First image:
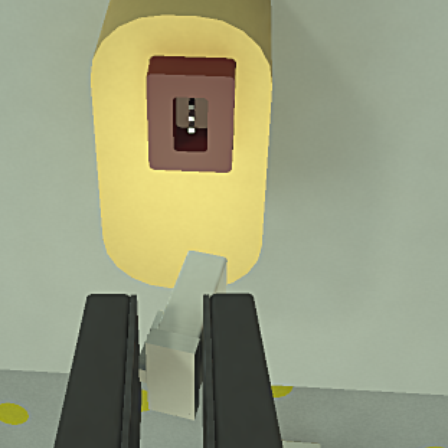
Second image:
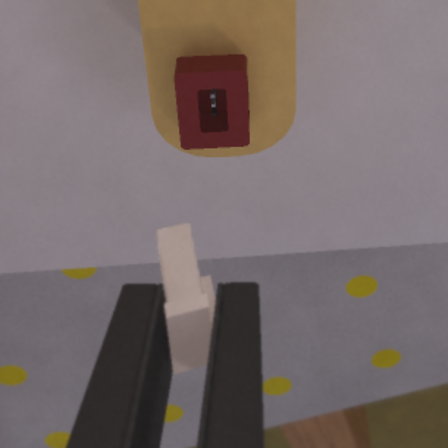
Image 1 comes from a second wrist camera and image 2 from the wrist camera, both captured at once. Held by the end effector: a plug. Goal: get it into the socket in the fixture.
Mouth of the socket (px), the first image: x=190, y=125
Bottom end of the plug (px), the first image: x=207, y=280
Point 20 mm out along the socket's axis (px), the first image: x=179, y=221
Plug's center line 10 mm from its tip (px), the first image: x=183, y=347
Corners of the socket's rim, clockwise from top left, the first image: x=172, y=97, x=207, y=98, x=207, y=152, x=173, y=151
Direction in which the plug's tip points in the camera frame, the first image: [0.28, -0.57, 0.77]
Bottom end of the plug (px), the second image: x=175, y=248
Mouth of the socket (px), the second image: x=213, y=111
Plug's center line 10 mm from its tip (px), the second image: x=185, y=309
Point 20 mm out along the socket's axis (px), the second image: x=207, y=197
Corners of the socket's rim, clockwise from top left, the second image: x=197, y=89, x=225, y=88, x=228, y=131, x=200, y=132
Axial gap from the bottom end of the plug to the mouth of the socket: 29 mm
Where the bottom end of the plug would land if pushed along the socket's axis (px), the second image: x=189, y=111
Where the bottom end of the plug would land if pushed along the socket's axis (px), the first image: x=218, y=127
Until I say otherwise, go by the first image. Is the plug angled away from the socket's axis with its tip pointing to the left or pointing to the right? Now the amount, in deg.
Right, 11.9 degrees
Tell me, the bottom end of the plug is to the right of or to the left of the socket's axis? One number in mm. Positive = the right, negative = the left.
4
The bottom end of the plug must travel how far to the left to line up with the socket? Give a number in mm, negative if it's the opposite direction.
4
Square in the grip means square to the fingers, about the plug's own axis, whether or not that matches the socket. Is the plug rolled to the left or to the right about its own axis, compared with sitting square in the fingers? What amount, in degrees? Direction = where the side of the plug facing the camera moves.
Left, 0.1 degrees
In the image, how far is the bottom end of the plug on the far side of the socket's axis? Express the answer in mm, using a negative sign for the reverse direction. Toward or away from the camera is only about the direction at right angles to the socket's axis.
0
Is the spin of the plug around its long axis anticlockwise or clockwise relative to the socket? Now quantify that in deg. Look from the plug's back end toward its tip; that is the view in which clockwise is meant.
0.0 degrees
